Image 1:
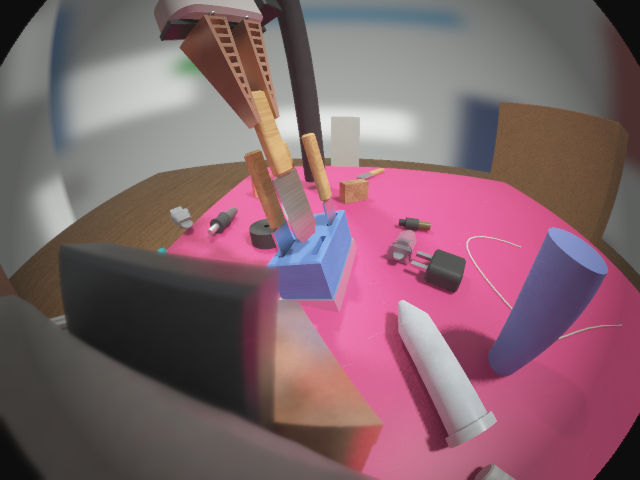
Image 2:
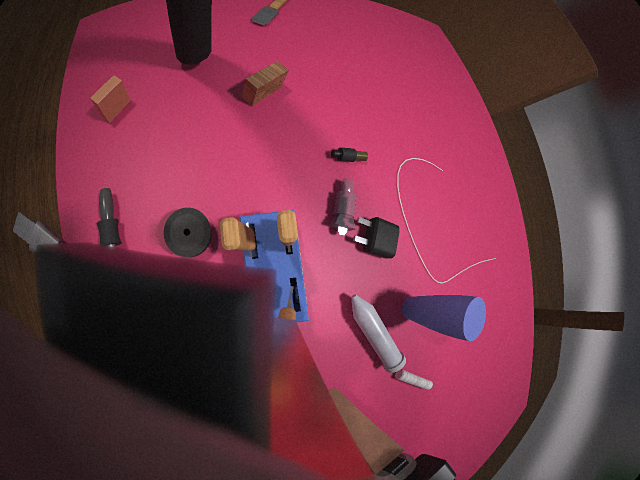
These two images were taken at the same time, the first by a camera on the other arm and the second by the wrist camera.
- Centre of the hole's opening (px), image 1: [318, 244]
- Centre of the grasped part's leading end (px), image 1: [309, 237]
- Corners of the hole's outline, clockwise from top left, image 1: [320, 236], [326, 235], [316, 254], [309, 255]
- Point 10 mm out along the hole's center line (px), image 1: [315, 234]
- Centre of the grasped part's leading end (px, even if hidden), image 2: [289, 300]
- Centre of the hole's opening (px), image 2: [295, 294]
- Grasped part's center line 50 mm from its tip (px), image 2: [287, 317]
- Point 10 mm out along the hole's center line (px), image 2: [295, 297]
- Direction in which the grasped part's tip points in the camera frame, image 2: [-0.08, 0.03, 1.00]
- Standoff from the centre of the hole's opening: 0.88 cm
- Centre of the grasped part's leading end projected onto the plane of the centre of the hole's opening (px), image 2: [289, 298]
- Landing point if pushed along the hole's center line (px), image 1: [312, 246]
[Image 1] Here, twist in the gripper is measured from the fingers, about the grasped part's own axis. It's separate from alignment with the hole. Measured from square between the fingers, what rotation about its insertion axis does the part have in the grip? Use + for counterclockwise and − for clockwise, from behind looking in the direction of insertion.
-5°
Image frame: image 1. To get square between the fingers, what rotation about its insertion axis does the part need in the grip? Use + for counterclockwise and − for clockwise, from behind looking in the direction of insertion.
5°
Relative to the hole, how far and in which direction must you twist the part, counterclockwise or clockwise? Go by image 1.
Twist it 18° counterclockwise.
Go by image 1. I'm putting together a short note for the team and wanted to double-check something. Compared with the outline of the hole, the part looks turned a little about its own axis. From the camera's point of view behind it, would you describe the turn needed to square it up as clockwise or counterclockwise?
Counterclockwise
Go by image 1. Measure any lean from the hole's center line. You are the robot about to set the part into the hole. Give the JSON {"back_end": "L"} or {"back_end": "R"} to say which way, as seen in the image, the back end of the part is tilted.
{"back_end": "L"}
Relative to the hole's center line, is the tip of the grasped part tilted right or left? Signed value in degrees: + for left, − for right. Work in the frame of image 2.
-3
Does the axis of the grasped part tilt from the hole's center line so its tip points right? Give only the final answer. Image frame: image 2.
Yes
